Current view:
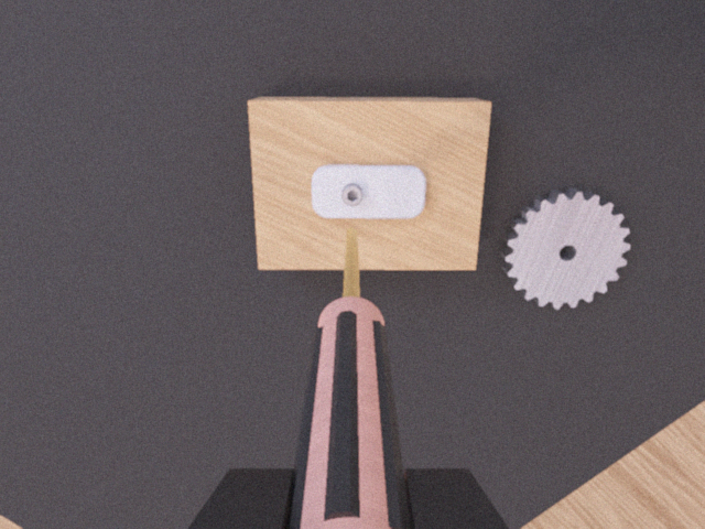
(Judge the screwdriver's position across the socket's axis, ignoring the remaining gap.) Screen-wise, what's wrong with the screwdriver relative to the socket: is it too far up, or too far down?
It's too far down on the screen.
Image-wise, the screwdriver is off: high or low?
Low
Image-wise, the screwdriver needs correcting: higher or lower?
Higher
